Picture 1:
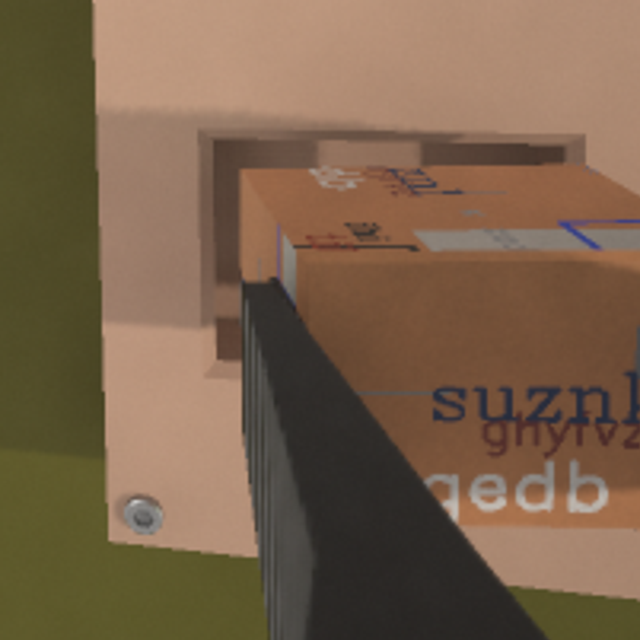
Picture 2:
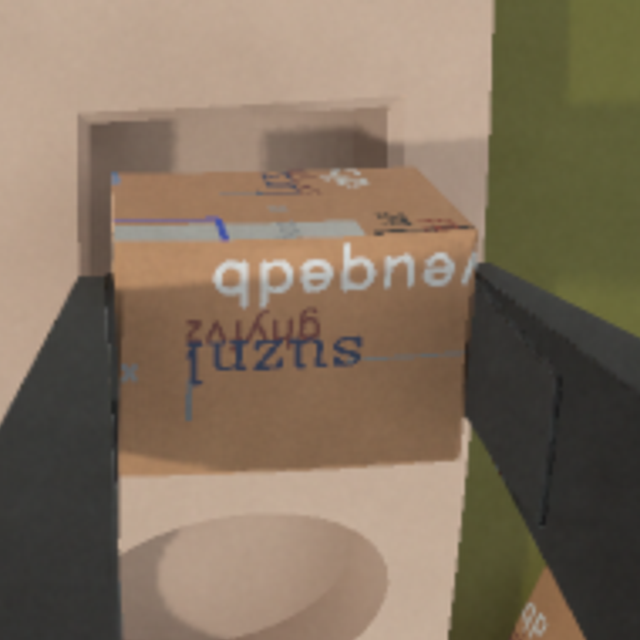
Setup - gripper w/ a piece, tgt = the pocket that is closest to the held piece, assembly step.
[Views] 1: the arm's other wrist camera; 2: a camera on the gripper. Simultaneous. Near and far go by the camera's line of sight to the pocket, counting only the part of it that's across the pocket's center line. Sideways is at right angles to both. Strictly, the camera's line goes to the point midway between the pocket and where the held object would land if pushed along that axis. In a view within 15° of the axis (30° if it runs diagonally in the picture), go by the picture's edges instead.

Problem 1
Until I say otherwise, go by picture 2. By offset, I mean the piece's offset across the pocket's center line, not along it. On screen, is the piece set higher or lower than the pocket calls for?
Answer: lower
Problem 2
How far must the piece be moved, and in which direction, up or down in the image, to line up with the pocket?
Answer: 3 mm up
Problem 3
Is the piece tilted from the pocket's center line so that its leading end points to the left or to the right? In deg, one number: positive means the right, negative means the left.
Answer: 9
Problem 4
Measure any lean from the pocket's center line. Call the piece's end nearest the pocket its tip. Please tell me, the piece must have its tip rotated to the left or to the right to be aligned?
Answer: To the left.
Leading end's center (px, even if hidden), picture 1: [406, 277]
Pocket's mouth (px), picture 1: [383, 262]
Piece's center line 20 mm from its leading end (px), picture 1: [464, 343]
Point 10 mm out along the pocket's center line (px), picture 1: [394, 289]
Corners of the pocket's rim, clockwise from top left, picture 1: [212, 142], [569, 148], [562, 389], [215, 366]
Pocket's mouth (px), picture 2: [245, 229]
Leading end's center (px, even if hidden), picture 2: [261, 273]
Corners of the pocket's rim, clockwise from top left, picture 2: [91, 125], [393, 108], [384, 319], [92, 347]
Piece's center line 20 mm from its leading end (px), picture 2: [282, 324]
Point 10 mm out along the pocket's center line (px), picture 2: [264, 249]
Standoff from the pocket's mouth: 12 mm
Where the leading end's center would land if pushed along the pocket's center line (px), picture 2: [238, 247]
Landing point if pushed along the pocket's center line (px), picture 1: [392, 244]
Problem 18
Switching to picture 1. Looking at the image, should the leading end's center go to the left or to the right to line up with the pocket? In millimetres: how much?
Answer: 2 mm left
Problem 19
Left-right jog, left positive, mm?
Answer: 2 mm
